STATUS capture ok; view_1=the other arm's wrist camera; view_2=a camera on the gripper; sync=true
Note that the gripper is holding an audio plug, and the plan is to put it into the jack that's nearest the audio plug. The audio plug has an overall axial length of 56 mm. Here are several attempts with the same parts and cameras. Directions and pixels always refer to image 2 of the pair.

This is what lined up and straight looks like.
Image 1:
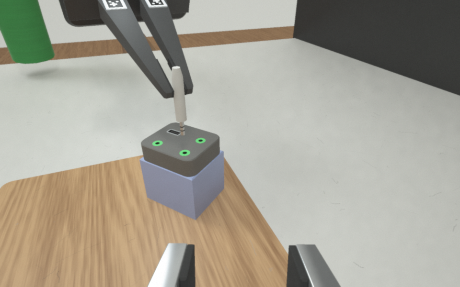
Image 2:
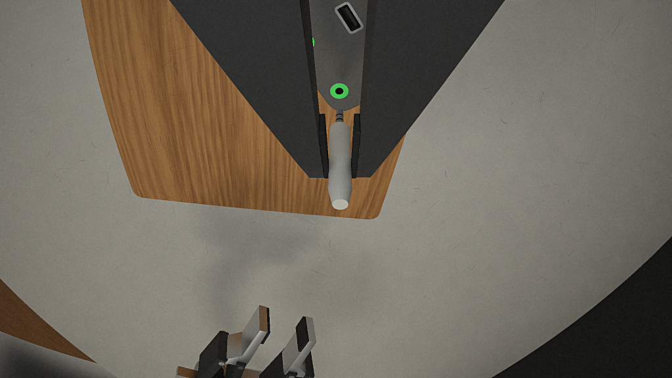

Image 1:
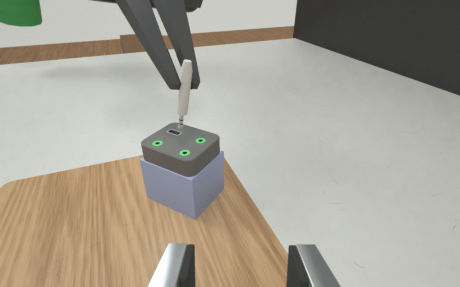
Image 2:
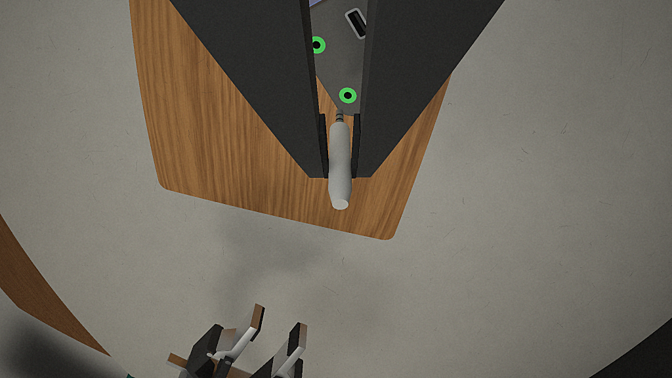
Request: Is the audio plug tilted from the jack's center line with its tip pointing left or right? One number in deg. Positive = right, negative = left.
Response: -10
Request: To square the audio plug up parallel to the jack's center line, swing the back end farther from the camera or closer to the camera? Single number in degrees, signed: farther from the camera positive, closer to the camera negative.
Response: -2
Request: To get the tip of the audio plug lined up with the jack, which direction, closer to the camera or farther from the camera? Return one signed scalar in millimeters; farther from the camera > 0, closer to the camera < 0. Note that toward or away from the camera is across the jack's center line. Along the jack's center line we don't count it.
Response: 3
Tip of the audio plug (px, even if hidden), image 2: (339, 111)
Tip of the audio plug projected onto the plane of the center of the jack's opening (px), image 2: (346, 89)
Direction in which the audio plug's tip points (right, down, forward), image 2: [0.00, -0.73, 0.69]

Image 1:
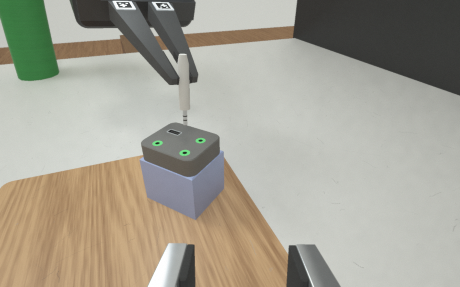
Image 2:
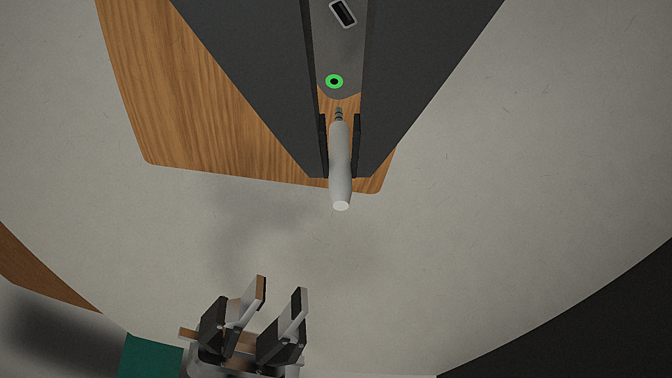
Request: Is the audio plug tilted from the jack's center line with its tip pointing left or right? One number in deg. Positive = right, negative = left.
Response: -4
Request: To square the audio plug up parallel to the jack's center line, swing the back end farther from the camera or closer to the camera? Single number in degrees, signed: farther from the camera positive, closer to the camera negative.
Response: 5
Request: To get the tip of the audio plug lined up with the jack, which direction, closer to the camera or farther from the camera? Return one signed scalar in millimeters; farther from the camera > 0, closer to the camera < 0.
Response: 3
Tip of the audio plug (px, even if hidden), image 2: (338, 109)
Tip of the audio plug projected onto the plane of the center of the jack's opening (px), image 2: (341, 77)
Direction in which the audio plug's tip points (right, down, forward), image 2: [-0.01, -0.75, 0.66]

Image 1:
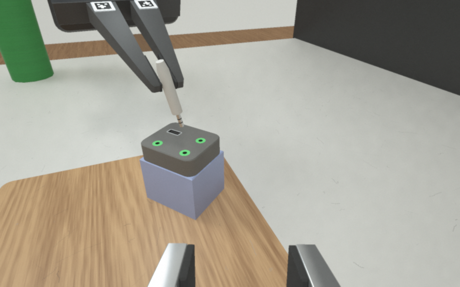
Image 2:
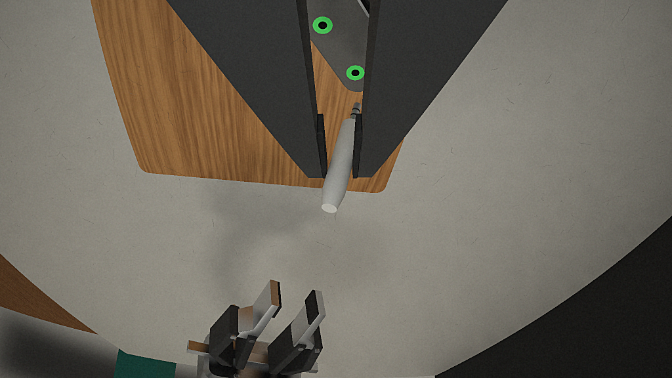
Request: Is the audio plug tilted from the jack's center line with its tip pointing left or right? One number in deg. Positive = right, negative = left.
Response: 12
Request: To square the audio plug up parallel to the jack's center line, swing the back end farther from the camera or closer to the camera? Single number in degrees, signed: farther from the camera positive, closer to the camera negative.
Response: -1
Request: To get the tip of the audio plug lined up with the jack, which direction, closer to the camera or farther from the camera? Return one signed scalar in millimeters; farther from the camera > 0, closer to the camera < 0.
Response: 0
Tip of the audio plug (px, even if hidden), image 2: (357, 104)
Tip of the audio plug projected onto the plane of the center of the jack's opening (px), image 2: (355, 72)
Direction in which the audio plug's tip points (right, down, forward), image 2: [0.21, -0.79, 0.58]

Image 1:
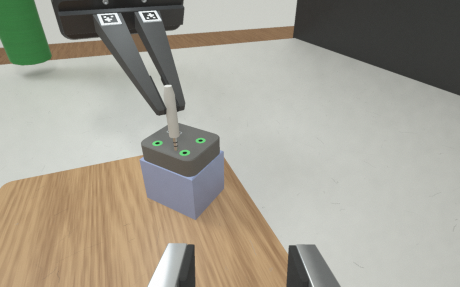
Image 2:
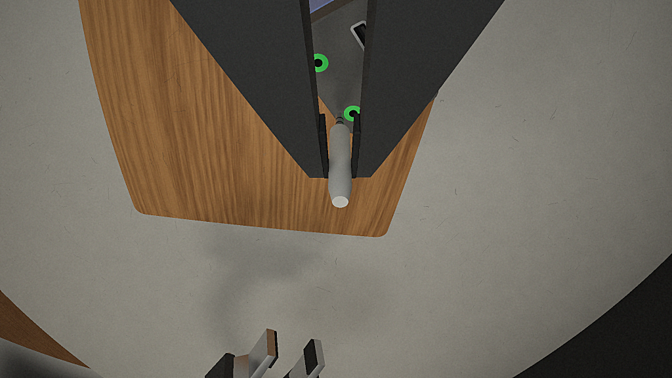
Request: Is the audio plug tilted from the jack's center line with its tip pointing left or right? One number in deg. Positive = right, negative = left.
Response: 0
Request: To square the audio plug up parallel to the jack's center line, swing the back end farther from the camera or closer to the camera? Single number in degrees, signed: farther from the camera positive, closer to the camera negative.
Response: 2
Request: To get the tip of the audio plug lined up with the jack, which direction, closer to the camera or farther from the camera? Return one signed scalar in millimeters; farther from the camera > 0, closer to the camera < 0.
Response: 2
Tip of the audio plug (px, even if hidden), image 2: (339, 115)
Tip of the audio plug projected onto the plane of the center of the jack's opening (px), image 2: (339, 110)
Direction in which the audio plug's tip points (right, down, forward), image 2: [0.00, -0.68, 0.73]
